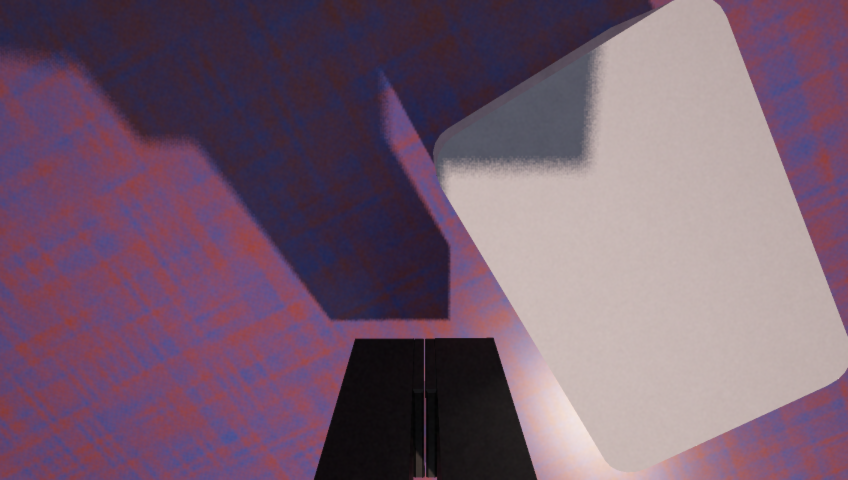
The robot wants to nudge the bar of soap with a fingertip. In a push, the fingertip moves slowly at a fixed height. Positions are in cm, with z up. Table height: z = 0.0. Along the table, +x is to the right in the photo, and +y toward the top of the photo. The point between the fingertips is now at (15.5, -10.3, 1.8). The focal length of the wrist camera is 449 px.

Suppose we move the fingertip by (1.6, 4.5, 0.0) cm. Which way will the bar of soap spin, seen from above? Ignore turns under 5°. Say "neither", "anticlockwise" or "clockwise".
clockwise
